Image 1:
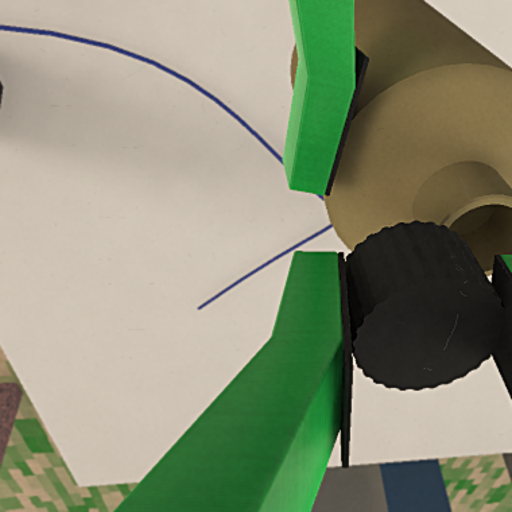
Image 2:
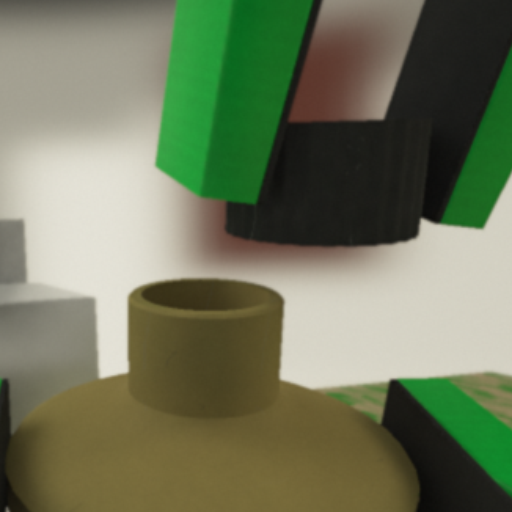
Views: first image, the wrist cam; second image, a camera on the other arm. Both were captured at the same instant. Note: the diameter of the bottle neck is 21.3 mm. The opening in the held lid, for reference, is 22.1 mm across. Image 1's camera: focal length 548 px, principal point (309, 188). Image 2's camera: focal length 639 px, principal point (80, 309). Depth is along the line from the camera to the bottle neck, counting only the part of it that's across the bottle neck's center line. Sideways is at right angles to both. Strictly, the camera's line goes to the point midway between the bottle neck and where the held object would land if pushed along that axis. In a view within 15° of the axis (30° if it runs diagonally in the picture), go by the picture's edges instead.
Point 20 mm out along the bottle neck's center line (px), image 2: (208, 144)
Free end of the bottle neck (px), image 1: (483, 240)
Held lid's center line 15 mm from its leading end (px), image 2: (325, 123)

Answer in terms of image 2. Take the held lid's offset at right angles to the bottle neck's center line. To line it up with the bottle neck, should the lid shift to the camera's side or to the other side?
the camera's side

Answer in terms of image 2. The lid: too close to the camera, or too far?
Too far
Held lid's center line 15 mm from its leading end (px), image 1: (430, 337)
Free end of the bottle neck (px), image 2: (204, 294)
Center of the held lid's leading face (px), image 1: (404, 277)

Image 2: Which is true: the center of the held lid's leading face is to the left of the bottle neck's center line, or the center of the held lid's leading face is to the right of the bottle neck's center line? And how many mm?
Right, 14.9 mm

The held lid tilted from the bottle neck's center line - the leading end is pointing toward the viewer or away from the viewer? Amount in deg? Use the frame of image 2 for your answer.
0.0°
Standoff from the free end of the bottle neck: 7.3 mm
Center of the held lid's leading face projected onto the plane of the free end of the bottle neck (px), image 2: (313, 280)
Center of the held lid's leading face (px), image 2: (317, 231)
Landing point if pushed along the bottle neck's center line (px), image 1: (394, 253)
